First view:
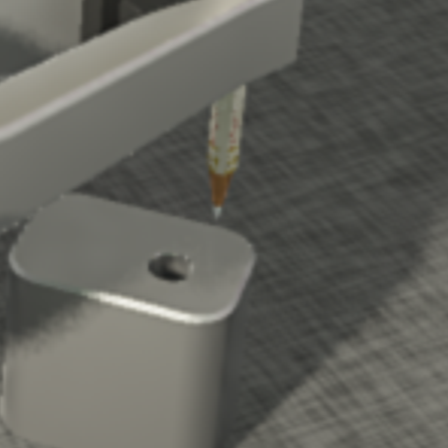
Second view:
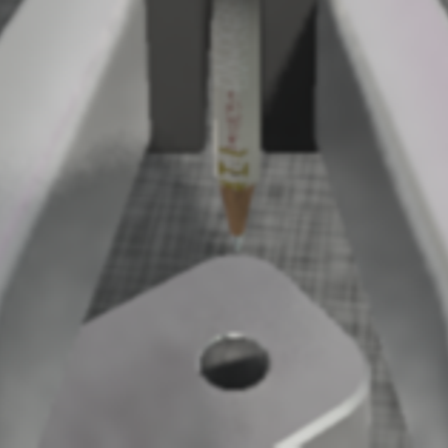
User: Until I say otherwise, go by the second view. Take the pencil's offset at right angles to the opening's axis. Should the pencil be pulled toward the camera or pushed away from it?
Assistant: pulled

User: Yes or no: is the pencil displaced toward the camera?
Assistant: No

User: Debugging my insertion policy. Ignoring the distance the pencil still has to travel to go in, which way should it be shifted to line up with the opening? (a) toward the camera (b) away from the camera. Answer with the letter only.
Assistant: a
